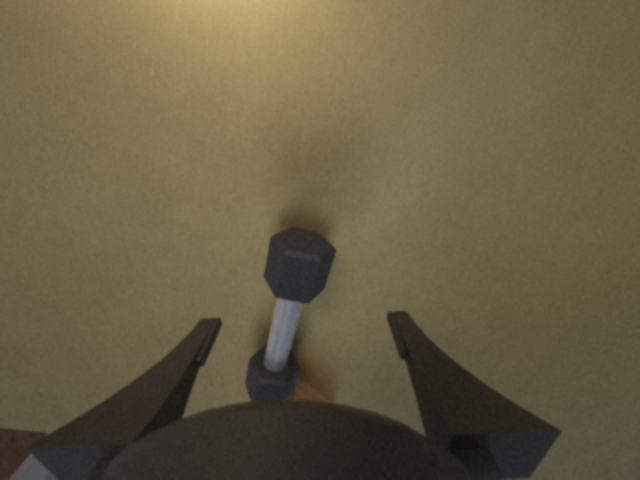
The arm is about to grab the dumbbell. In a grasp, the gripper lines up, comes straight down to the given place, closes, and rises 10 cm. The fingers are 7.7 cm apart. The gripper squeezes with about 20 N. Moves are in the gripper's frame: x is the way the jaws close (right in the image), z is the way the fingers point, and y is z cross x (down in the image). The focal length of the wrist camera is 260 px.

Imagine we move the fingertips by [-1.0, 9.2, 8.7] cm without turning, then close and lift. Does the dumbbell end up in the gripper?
No.

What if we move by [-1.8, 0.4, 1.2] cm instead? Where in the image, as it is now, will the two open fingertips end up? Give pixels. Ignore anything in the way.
[195, 309] and [344, 304]

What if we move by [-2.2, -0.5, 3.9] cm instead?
[204, 266] and [333, 261]

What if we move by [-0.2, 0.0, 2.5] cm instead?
[233, 287] and [372, 282]

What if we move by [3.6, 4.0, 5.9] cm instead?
[307, 301] and [412, 297]

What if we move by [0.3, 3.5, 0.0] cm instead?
[241, 370] and [387, 365]

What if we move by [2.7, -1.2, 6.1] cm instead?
[290, 237] and [408, 232]

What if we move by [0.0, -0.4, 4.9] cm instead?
[246, 258] and [369, 254]

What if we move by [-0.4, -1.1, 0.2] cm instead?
[209, 299] and [379, 293]
